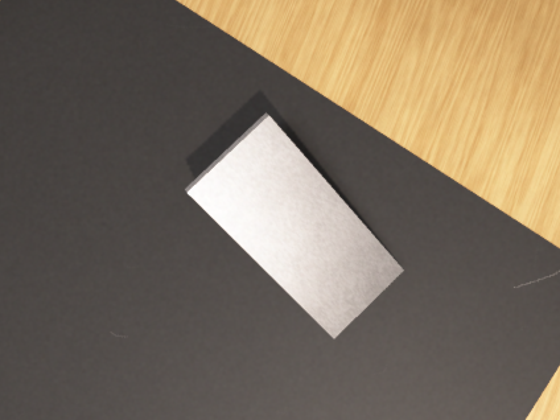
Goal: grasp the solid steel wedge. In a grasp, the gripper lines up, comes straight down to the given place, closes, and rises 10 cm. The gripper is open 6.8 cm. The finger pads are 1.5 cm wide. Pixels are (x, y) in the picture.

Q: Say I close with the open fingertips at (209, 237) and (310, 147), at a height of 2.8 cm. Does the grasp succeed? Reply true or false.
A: true
